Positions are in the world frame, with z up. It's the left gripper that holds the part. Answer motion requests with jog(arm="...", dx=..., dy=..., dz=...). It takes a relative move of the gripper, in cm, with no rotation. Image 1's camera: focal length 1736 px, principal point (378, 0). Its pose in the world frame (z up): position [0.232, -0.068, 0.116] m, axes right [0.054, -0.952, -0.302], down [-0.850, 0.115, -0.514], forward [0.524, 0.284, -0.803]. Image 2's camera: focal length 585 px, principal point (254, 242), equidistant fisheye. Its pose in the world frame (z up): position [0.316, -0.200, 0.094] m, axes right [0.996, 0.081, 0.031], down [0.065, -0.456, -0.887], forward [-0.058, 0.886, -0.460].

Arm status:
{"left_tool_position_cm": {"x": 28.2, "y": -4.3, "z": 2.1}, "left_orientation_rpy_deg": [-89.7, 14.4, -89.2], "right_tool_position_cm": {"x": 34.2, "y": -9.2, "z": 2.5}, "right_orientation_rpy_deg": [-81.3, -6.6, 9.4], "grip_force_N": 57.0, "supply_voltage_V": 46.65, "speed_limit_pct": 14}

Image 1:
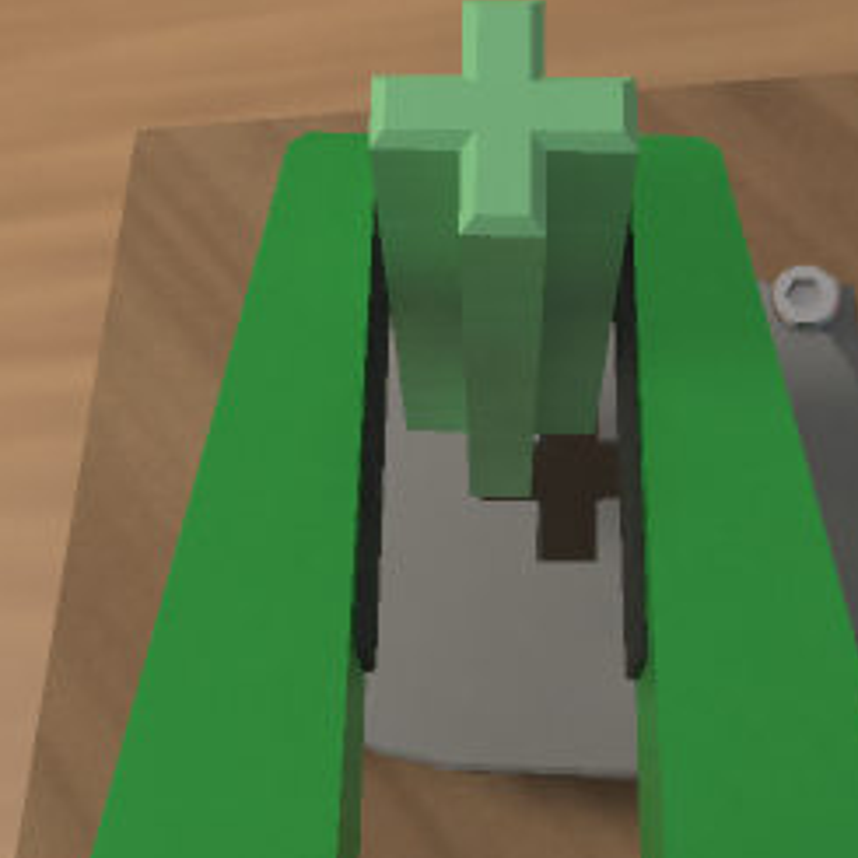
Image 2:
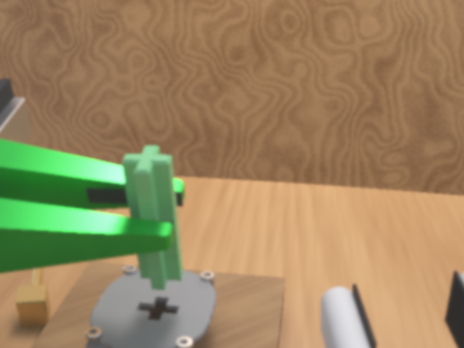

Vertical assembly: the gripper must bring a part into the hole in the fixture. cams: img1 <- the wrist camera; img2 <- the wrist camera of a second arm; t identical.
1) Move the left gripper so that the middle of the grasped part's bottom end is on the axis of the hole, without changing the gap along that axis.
jog(arm="left", dx=-0.2, dy=-0.3, dz=0.0)
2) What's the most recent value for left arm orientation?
[-89.7, 14.4, -89.2]
